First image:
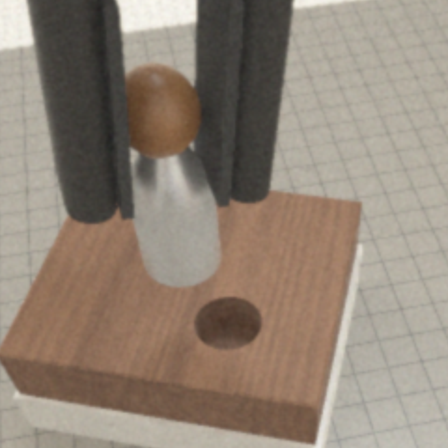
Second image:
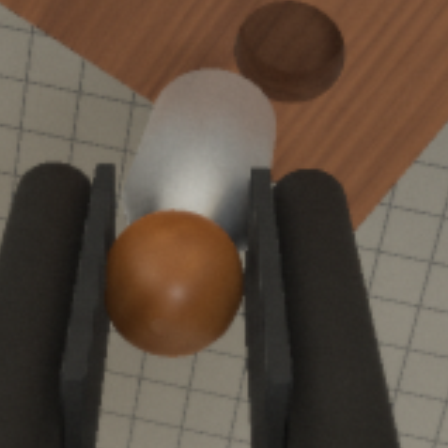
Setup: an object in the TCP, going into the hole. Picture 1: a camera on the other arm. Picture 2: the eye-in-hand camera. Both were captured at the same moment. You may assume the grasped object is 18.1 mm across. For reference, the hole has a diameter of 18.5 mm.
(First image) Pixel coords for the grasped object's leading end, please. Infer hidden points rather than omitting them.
(182, 259)
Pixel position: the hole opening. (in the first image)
(228, 322)
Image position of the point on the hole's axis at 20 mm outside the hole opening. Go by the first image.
(221, 270)
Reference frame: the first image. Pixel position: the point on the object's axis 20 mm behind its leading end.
(170, 190)
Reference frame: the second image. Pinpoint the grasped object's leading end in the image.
(214, 124)
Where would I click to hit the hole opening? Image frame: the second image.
(289, 52)
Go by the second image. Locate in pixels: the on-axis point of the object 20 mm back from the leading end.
(195, 197)
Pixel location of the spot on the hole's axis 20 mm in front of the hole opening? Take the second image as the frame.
(279, 106)
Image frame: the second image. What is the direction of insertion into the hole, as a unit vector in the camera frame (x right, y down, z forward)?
[0.10, -0.33, 0.94]
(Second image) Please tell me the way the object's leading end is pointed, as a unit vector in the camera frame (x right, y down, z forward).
[0.09, -0.34, 0.94]
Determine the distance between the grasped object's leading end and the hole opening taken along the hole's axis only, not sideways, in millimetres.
27.2 mm
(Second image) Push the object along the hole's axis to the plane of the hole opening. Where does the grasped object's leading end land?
(236, 49)
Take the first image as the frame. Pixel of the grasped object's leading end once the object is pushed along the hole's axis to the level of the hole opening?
(197, 332)
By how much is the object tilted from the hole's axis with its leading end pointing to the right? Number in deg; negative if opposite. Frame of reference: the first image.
-1
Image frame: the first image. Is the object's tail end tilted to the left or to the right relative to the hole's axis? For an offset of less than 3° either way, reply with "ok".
ok
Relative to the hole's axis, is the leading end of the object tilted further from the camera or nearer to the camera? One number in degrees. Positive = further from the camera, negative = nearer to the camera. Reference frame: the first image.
1
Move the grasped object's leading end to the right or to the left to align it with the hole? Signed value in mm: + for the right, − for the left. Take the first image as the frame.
8.6
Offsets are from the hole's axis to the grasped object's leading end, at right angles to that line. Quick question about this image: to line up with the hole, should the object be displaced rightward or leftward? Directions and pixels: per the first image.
It should be displaced rightward.
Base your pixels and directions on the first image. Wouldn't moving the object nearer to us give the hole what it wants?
No
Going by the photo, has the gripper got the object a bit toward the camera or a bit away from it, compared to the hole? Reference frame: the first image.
A bit toward the camera, 1.6 mm.
